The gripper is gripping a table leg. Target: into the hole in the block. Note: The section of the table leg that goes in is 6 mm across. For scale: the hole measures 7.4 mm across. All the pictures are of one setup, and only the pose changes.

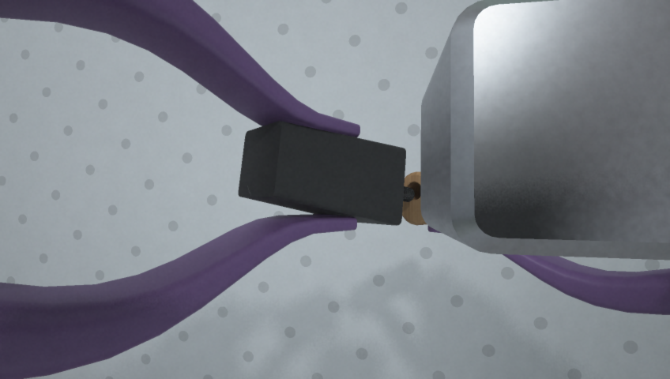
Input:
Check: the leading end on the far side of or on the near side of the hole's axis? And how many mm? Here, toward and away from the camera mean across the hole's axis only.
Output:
0.1 mm to the far side
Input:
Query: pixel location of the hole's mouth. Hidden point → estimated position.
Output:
(413, 191)
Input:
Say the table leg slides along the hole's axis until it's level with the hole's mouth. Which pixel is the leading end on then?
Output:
(413, 195)

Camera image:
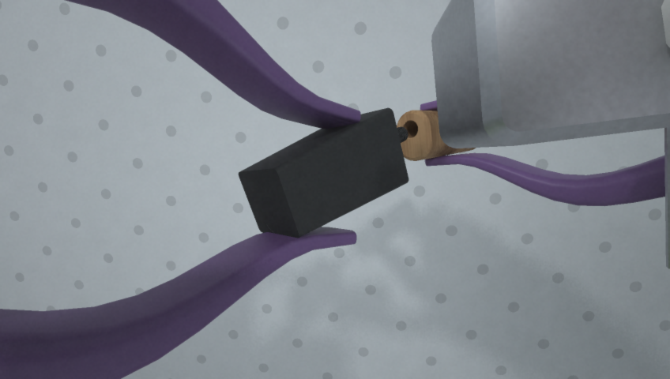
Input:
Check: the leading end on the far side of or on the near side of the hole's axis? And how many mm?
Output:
3.6 mm to the near side
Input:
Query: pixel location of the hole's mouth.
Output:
(409, 129)
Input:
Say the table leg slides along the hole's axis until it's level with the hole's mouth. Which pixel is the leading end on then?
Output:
(417, 132)

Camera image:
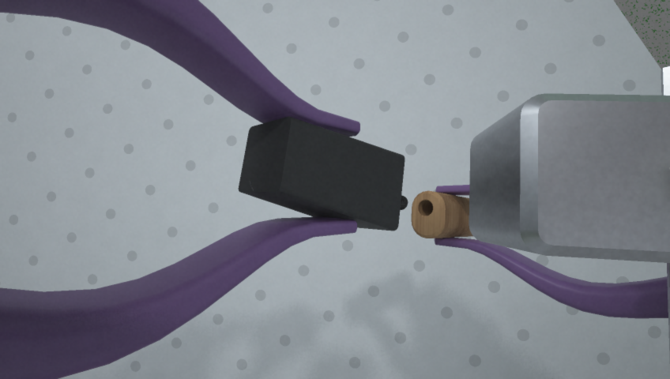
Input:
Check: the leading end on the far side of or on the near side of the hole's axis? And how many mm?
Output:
1.1 mm to the near side
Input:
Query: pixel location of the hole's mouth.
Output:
(425, 207)
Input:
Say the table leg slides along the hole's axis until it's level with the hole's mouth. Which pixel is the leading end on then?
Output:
(427, 205)

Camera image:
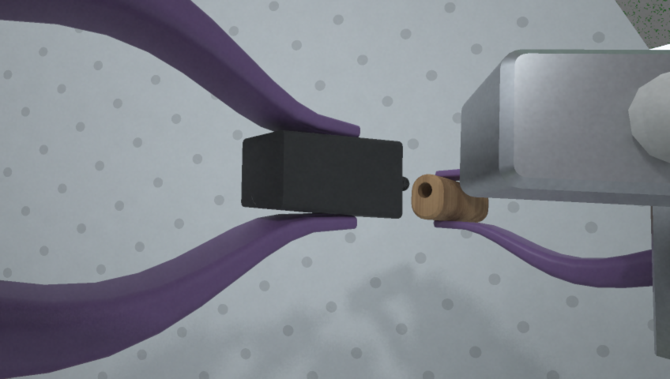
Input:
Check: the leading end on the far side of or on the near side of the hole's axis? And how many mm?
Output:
4.7 mm to the near side
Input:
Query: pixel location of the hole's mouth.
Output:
(424, 190)
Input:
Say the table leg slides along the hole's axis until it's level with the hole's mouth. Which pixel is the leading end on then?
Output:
(434, 190)

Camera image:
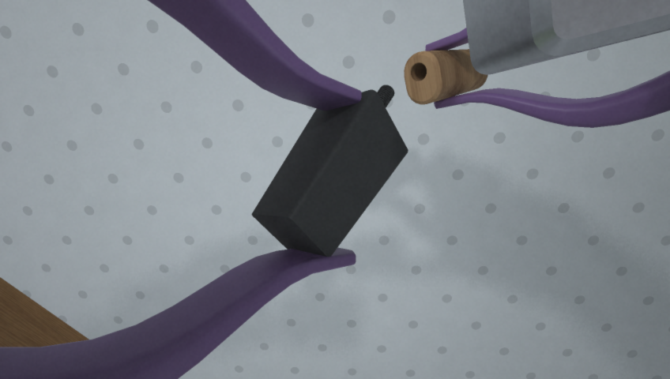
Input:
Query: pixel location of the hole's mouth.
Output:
(418, 72)
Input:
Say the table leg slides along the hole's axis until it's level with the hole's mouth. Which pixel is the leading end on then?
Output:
(419, 84)
